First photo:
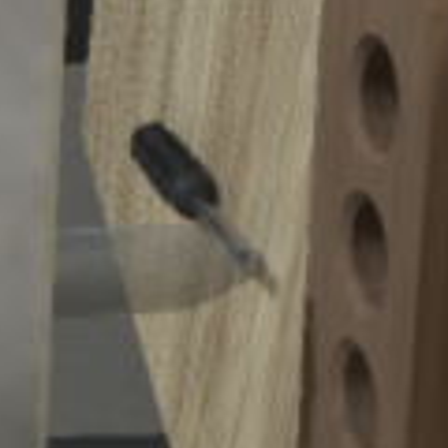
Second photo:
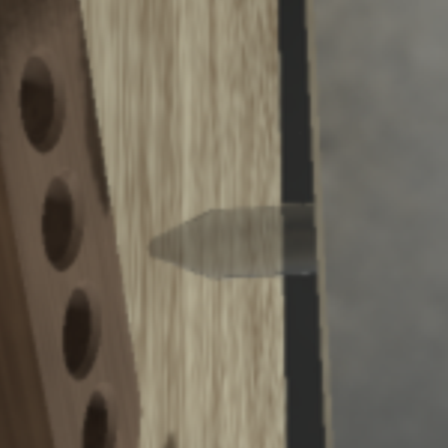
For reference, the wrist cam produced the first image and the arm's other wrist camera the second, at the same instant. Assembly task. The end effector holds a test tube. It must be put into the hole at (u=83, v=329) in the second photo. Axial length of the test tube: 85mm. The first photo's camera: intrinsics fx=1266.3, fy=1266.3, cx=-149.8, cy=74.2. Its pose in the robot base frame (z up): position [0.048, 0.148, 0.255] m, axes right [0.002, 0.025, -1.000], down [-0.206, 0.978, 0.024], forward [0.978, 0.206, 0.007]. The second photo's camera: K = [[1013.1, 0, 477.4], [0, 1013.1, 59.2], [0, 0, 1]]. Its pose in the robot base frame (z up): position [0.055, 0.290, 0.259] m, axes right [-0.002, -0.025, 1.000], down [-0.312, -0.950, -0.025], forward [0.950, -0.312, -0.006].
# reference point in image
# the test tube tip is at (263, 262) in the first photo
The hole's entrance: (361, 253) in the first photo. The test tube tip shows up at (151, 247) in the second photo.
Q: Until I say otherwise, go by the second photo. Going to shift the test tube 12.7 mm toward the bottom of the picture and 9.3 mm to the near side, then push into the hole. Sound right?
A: Yes. It's already straight, so go ahead.
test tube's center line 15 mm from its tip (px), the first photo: (150, 268)
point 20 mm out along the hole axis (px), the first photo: (196, 257)
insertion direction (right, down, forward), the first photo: [1.00, -0.02, -0.01]
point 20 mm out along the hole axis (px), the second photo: (210, 326)
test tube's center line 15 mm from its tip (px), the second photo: (240, 242)
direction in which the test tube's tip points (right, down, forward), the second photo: [-1.00, 0.06, 0.01]
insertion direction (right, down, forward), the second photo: [-1.00, 0.02, 0.01]
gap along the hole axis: 7.1 mm
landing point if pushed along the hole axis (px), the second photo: (109, 248)
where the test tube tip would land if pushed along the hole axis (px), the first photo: (316, 260)
